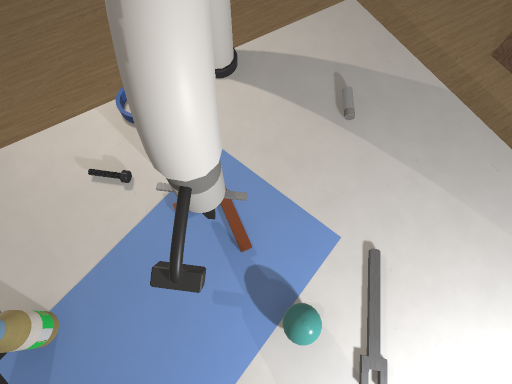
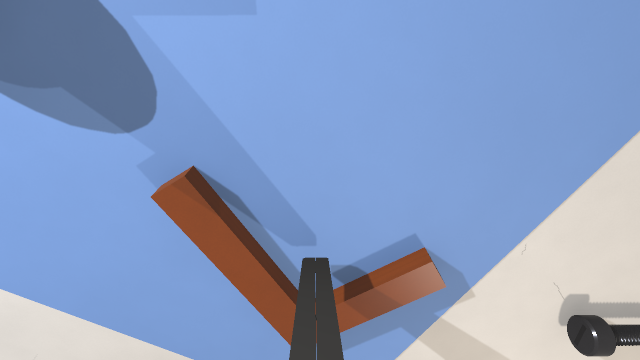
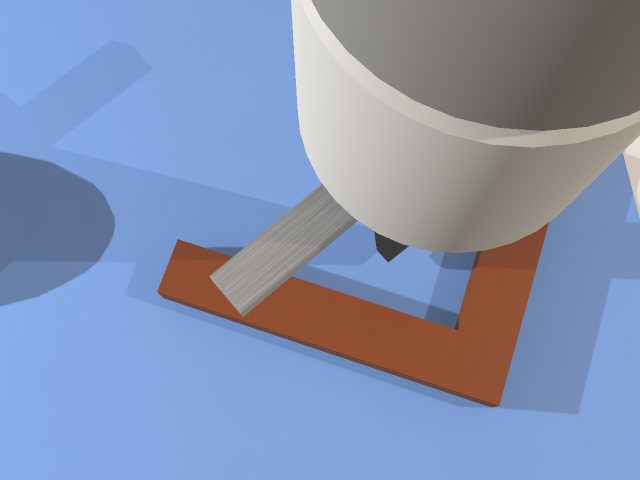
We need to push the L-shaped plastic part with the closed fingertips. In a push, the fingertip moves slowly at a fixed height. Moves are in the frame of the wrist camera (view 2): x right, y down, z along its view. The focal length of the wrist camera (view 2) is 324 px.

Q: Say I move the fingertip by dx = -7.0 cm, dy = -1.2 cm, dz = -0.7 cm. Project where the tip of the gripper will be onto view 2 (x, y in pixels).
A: (178, 240)

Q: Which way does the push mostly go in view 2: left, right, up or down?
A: left

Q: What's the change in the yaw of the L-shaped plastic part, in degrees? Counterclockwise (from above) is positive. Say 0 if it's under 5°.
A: 21
